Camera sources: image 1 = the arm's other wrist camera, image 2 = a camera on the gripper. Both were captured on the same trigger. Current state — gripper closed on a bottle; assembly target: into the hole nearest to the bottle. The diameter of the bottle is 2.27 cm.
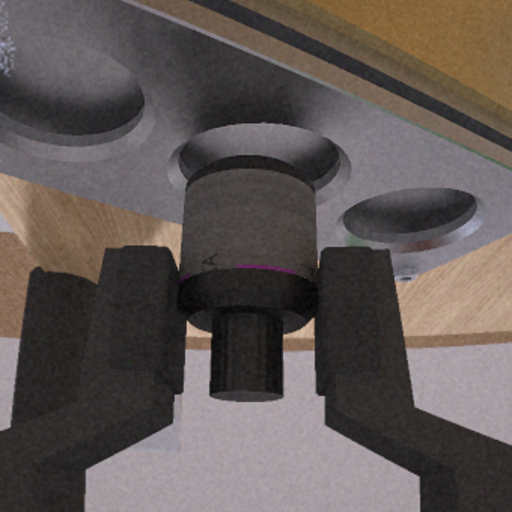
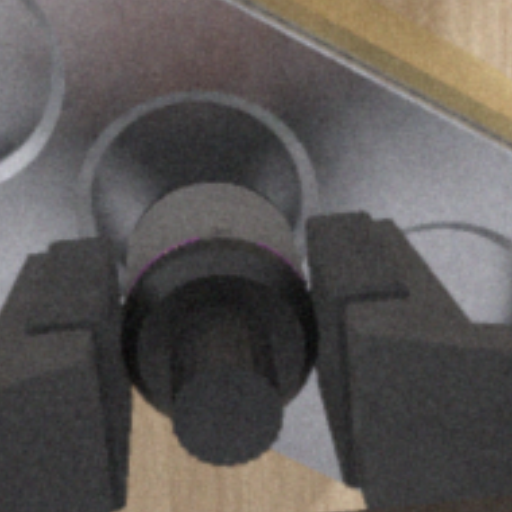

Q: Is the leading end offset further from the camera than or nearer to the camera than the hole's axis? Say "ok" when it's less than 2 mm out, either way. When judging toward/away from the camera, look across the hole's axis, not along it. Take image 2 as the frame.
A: further
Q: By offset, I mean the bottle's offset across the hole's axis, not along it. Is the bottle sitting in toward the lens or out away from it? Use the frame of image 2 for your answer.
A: out
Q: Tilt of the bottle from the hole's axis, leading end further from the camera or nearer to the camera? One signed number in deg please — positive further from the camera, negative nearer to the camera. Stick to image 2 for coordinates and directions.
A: 0
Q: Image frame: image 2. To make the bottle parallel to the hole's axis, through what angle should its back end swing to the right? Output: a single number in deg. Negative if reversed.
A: 0
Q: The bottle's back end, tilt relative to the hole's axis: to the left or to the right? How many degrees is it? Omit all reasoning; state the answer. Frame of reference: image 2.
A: 0 degrees
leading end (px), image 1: [250, 182]
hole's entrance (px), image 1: [259, 175]
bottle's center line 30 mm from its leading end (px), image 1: [247, 349]
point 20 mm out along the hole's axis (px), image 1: [258, 276]
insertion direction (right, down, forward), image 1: [-0.01, -0.85, 0.52]
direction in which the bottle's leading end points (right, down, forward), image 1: [0.00, -0.85, 0.52]
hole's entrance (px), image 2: [196, 208]
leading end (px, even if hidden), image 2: [211, 250]
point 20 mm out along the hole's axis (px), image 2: [200, 274]
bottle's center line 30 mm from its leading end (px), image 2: [223, 373]
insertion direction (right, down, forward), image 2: [-0.01, -0.21, 0.98]
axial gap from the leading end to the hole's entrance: 4.0 mm
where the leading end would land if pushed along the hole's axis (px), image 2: [210, 238]
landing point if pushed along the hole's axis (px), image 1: [250, 162]
